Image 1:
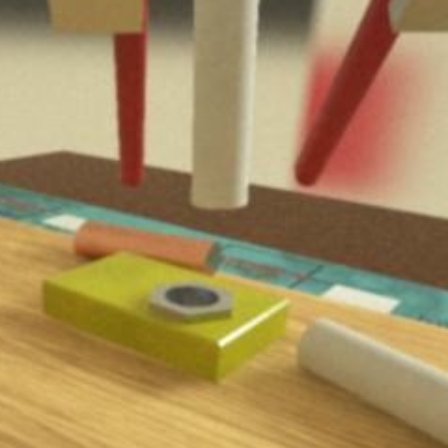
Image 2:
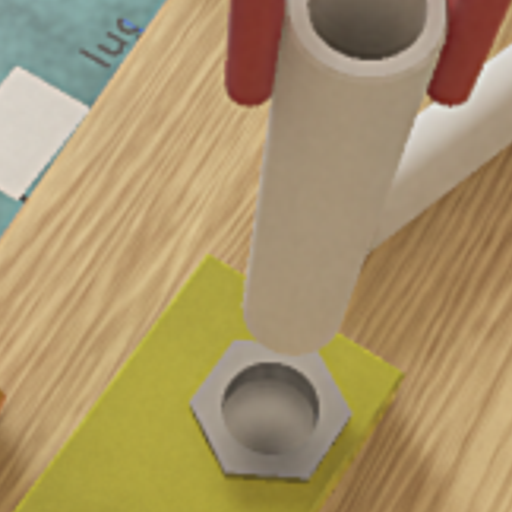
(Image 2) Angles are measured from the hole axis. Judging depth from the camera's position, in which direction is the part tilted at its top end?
Toward the camera's position
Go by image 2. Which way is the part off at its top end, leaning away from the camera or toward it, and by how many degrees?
Toward the camera, 3.4°
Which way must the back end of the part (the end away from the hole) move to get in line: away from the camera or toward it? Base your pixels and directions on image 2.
Away from the camera
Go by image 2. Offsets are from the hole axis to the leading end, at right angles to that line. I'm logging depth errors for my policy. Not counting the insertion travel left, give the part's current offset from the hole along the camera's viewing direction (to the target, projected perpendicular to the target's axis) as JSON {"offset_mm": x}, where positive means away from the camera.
{"offset_mm": 8.2}
